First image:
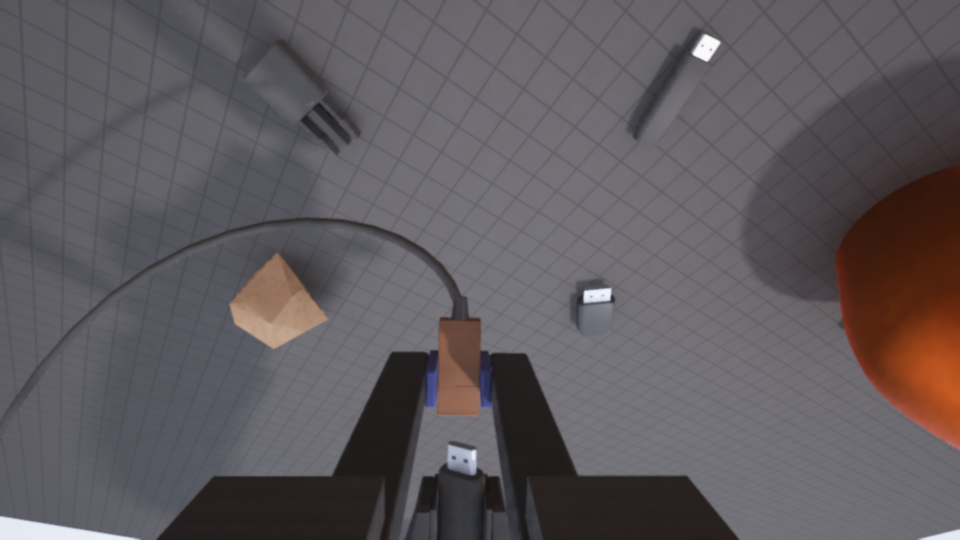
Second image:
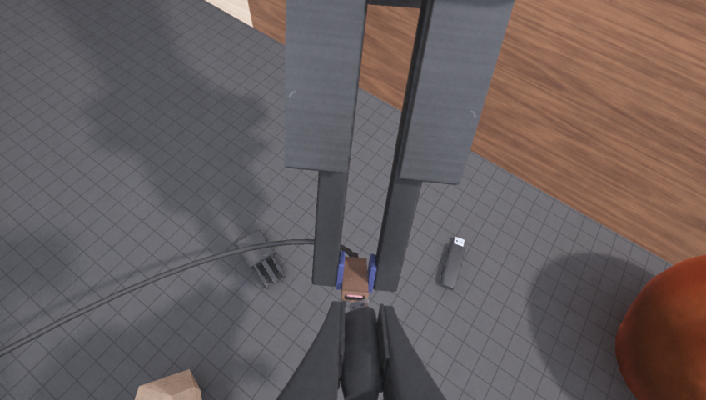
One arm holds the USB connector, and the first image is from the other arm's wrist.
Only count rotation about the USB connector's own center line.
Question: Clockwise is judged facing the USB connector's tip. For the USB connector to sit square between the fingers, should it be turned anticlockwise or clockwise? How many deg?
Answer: 28.1° anticlockwise
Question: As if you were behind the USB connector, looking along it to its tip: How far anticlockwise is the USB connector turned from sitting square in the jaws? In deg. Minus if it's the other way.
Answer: 28.1
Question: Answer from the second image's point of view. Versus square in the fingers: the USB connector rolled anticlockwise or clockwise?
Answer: anticlockwise
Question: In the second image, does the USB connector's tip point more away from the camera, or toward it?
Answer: away
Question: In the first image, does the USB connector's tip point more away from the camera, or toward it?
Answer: toward
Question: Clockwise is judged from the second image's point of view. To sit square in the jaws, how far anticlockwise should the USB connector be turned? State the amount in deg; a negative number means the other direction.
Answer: -28.1
